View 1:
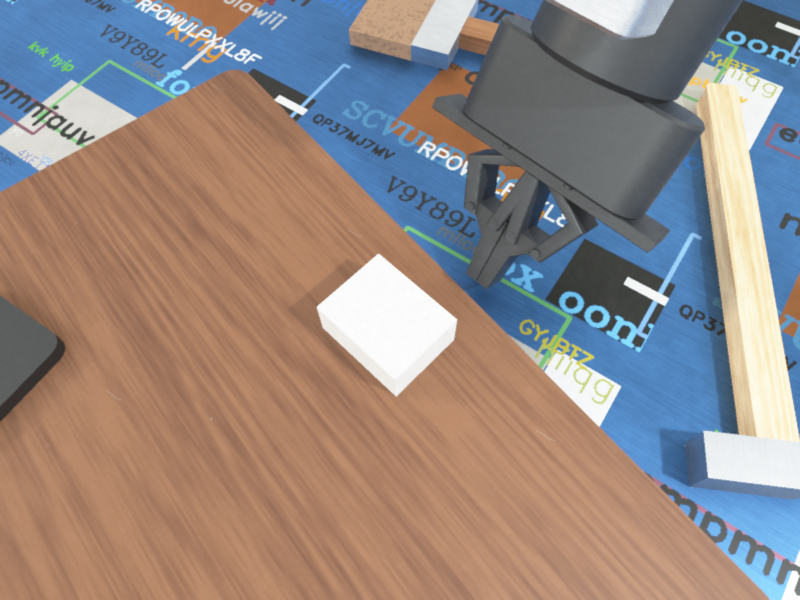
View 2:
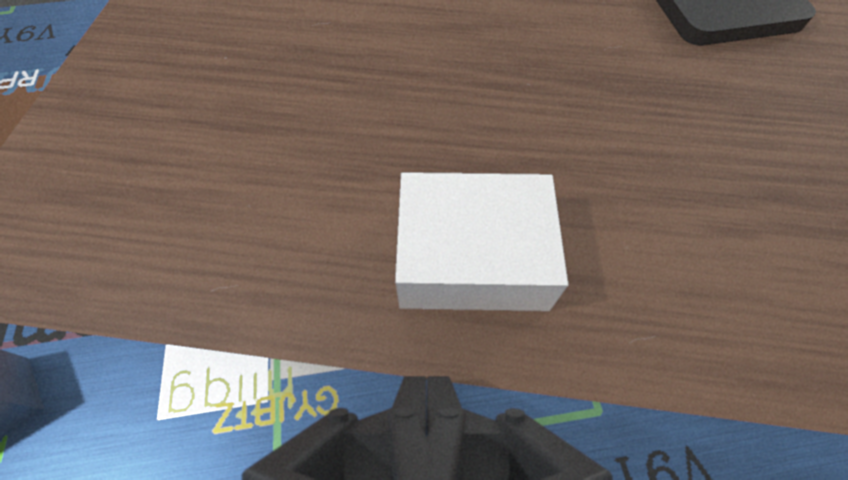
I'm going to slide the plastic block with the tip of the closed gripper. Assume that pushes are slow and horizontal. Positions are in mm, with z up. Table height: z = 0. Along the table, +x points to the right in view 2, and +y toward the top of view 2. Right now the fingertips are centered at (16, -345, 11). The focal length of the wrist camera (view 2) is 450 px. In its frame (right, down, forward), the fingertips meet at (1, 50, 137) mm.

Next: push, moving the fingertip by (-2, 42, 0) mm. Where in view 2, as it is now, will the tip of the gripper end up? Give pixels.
(419, 275)

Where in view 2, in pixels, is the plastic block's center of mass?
(475, 241)

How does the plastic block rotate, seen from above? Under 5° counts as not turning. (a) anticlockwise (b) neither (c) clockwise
c
